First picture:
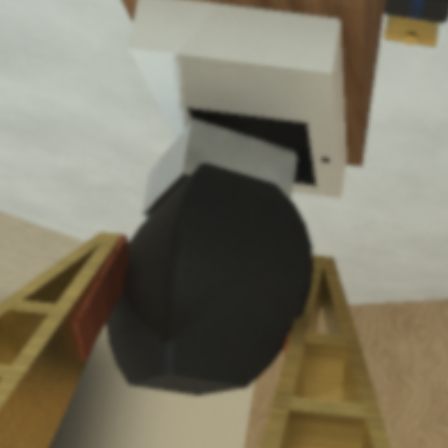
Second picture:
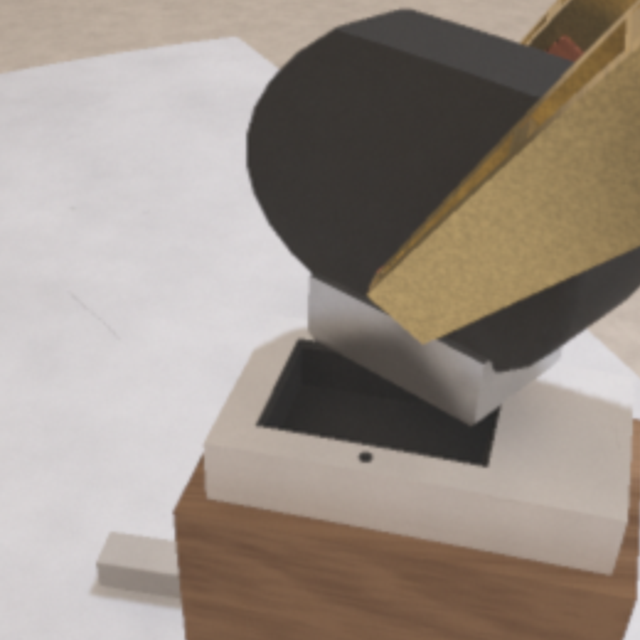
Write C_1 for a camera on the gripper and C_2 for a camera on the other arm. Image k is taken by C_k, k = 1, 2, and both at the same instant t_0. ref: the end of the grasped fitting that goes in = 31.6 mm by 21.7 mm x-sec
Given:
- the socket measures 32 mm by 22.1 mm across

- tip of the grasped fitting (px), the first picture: (220, 159)
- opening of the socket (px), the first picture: (257, 150)
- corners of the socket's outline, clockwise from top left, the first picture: (192, 110), (302, 124), (312, 184), (220, 172)
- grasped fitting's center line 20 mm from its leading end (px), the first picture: (205, 249)
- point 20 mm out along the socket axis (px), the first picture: (243, 237)
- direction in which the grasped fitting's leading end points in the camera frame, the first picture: [0.11, -0.98, 0.19]
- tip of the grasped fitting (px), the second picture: (432, 352)
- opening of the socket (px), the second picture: (386, 398)
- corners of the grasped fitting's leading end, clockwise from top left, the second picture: (313, 339), (399, 289), (552, 366), (471, 426)
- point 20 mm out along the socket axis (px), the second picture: (396, 283)
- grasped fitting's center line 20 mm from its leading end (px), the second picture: (445, 236)
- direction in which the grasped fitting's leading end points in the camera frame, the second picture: [-0.07, 0.68, 0.73]
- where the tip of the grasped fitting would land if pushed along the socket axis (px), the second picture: (429, 380)
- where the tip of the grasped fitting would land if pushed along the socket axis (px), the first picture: (224, 136)
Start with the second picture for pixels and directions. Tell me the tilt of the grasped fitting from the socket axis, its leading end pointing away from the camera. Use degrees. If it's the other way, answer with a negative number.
1
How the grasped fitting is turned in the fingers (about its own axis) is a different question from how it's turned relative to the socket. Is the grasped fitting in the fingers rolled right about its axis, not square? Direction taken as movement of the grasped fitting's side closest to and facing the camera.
no
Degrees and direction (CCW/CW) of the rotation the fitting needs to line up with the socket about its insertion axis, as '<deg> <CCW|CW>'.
29 CCW
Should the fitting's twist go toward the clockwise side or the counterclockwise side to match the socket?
counterclockwise
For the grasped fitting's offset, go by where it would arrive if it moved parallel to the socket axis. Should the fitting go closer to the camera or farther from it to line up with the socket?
Closer
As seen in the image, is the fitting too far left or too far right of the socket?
Too far right
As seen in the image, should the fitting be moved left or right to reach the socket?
Left
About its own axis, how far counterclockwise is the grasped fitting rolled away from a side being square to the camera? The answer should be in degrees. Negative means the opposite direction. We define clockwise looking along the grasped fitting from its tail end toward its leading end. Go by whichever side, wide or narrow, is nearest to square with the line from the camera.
-35
